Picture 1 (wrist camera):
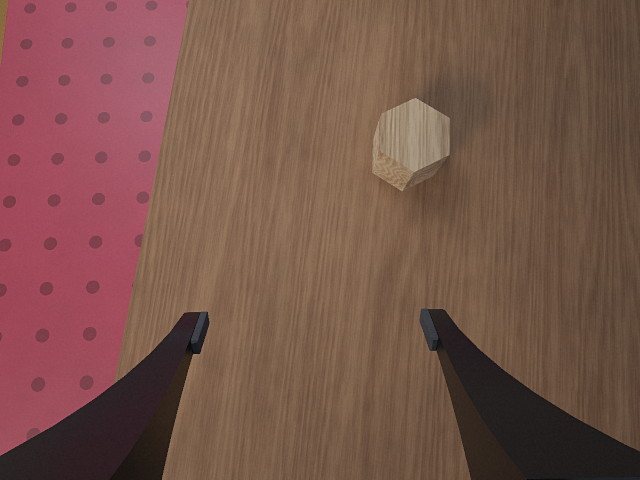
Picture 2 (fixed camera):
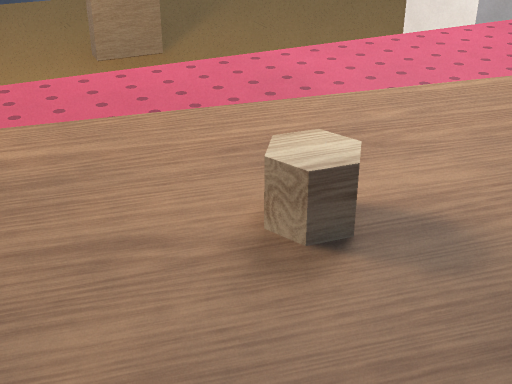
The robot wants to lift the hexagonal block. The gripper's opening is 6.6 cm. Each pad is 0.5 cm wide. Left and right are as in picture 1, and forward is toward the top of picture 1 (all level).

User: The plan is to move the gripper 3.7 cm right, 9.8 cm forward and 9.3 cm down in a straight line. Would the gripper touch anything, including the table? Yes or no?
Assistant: Yes
